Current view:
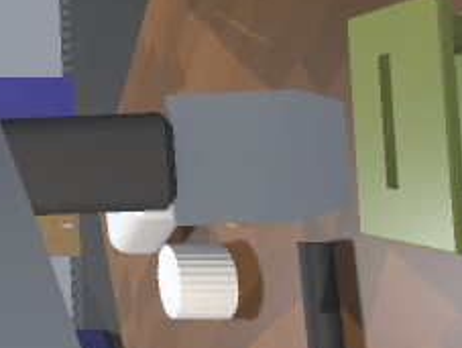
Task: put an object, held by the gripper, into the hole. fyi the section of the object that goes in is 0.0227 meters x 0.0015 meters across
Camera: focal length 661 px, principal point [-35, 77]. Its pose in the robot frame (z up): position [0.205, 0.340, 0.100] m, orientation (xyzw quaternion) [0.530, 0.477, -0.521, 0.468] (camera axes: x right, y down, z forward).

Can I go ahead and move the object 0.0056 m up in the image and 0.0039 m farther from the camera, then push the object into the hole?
No. Swing the object's rear end 2 degrees up in the image, pivoting on its leading end. Then make that move, and slide it straight in.
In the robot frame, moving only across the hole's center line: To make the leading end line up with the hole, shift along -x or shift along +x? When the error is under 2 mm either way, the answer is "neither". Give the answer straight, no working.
-x
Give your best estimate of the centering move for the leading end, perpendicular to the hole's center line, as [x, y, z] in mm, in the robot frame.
[-5.7, -3.8, 0.0]
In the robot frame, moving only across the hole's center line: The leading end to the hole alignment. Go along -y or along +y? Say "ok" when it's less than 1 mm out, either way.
-y
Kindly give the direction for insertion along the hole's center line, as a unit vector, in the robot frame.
[0.00, 0.00, -1.00]
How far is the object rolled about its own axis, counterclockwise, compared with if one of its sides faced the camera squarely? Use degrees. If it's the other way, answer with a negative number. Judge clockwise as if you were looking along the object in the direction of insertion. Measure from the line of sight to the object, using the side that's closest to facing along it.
-4
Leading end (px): [346, 152]
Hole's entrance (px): [388, 120]
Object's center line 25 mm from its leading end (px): [203, 158]
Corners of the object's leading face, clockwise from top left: [340, 101], [343, 101], [352, 204], [349, 203]
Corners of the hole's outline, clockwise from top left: [377, 55], [389, 53], [398, 189], [386, 188]
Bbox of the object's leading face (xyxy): [340, 101, 352, 204]
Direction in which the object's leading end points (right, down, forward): [1.00, -0.04, -0.01]
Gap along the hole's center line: 0.0103 m
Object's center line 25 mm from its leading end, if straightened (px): [204, 152]
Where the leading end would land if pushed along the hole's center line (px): [404, 152]
